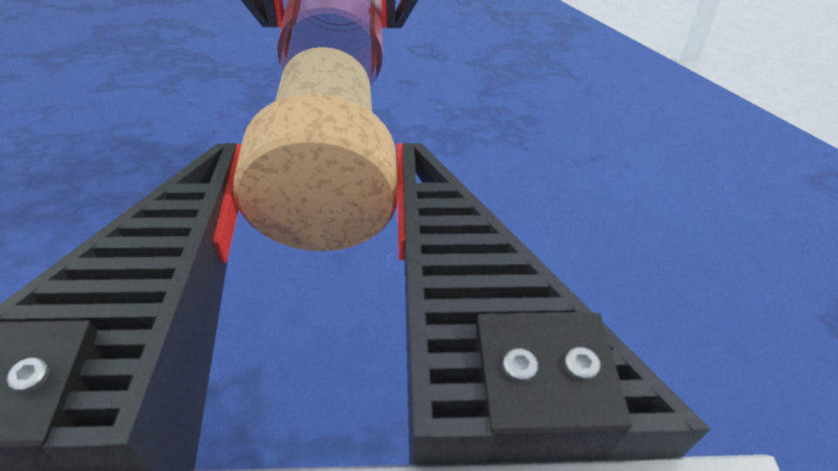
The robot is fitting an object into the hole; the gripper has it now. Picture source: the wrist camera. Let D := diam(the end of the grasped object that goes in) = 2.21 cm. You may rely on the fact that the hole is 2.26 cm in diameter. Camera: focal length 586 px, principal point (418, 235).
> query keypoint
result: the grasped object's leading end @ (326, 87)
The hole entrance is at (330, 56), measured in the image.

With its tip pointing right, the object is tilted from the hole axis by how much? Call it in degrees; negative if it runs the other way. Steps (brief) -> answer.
Tip at (326, 87)
30 mm back along its center line: (319, 173)
If it were straight, that would be at (317, 175)
The difference has a component of 1.8 px right
At about 5.11 px/mm, that's 1.8 / 5.11 = 0.4 mm
Its tail end leans asin(0.4 / 30) = 1° that way, so its tip points left
Answer: -1

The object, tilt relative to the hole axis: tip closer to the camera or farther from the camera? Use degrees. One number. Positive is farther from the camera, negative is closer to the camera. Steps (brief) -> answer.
If it were straight, the object would be seen about 35° from end-on
It's seen about 34° from end-on
Its tail end leans 35 - 34 = 1° closer to the camera, so its tip points farther from the camera
Answer: 1

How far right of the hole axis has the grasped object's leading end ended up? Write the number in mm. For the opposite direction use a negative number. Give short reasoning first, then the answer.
Tip at (326, 87), hole at (330, 56)
Gap along the axis ≈ 12.1 mm
Pushed straight in, it lands at (328, 58)
Its miss has a component of 1.3 px left
Scale that way ≈ 4.14 px/mm
Offset = 1.3 / 4.14 = 0.3 mm
Answer: -0.3

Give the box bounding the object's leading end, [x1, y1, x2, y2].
[281, 47, 369, 122]

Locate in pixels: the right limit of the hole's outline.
(375, 63)

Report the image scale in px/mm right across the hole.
4.1

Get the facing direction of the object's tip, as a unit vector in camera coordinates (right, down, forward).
[-0.06, -0.74, 0.67]

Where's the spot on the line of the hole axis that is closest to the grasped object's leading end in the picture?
(327, 85)
